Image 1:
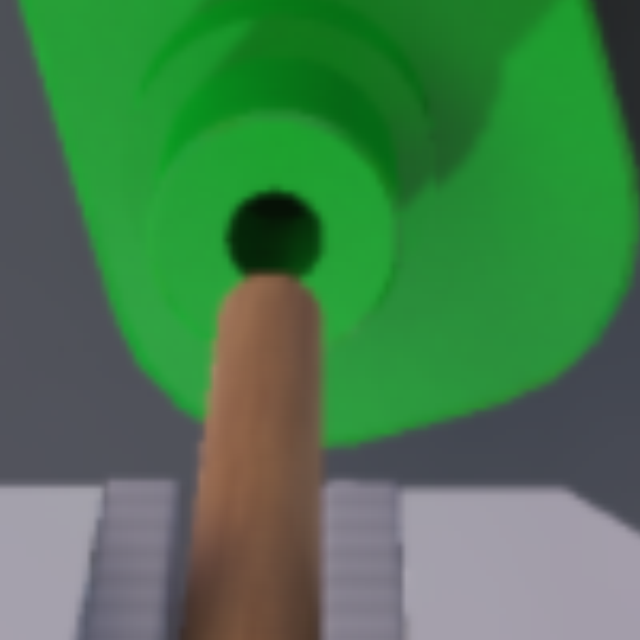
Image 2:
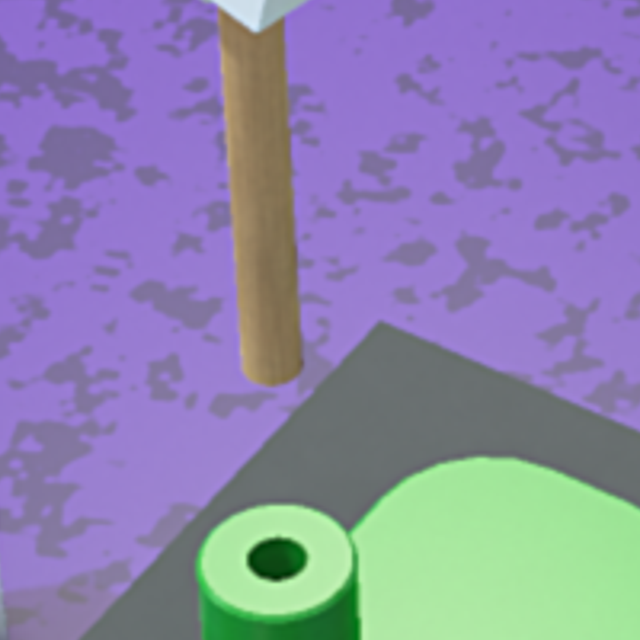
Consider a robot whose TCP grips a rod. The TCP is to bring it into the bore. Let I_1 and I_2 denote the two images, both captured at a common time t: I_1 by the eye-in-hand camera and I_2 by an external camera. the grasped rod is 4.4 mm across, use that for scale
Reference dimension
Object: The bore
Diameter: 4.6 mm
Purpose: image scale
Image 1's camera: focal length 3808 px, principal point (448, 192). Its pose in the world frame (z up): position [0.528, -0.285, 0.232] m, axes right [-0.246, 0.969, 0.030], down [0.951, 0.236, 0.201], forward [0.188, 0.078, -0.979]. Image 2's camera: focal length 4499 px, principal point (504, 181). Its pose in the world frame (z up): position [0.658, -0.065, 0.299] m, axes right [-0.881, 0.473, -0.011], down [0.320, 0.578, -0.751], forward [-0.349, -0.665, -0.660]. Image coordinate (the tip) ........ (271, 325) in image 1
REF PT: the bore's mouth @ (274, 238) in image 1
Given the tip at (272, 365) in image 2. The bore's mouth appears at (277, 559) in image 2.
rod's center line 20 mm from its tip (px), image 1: (262, 454)
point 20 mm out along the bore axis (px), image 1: (268, 341)
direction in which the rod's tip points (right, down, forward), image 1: [-0.03, -0.20, 0.98]
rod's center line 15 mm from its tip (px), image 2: (262, 207)
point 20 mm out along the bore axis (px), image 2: (264, 363)
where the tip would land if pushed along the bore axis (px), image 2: (284, 556)
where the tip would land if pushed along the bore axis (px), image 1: (277, 226)
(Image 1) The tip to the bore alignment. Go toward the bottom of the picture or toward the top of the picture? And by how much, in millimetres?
0.6 mm down
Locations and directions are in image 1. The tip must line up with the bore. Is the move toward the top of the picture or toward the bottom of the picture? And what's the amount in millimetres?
0.6 mm down
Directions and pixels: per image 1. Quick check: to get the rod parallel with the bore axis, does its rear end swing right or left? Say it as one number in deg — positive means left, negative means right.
0
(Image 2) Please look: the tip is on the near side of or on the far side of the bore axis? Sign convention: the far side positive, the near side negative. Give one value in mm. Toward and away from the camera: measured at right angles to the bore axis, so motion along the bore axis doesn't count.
0.3
